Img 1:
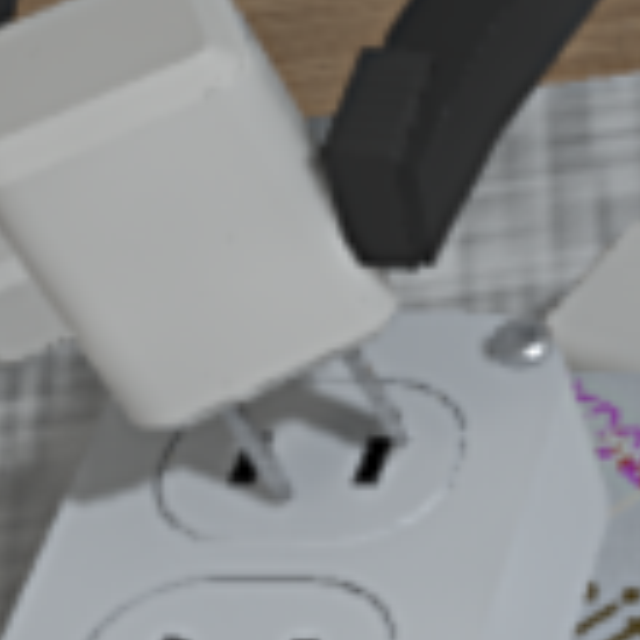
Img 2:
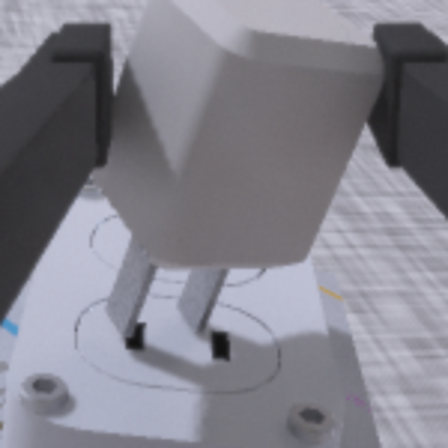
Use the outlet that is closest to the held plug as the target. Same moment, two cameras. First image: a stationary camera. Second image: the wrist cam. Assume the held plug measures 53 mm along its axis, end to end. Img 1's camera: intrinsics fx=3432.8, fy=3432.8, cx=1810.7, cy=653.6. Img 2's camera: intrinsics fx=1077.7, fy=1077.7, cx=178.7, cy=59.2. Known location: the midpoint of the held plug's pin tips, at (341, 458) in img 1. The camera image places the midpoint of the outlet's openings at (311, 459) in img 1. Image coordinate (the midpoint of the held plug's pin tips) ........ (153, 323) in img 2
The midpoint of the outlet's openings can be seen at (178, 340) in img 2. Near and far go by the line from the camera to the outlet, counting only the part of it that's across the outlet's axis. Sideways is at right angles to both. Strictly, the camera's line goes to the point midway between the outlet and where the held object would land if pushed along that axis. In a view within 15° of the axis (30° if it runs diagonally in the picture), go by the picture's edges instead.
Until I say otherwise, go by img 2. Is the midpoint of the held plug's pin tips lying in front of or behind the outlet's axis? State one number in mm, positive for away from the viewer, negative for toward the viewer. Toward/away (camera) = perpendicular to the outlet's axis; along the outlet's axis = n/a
1
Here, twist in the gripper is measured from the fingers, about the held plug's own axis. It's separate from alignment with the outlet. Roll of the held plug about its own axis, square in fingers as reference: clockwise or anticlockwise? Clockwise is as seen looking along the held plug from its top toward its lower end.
Anticlockwise
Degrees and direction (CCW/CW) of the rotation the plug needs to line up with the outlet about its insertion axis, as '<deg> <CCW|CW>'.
29.5 CW
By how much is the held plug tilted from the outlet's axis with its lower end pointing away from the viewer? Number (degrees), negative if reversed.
1.8
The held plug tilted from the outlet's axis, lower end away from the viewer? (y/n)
Yes
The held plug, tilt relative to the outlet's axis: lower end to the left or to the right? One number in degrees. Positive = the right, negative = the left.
-11.5
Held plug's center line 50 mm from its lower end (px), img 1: (92, 72)
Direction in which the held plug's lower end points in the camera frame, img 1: [0.16, 0.68, 0.71]
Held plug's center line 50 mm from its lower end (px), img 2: (270, 23)
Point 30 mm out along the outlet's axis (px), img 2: (205, 156)
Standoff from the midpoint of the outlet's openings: 2 mm
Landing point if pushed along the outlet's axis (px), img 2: (152, 332)
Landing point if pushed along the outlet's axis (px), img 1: (345, 469)
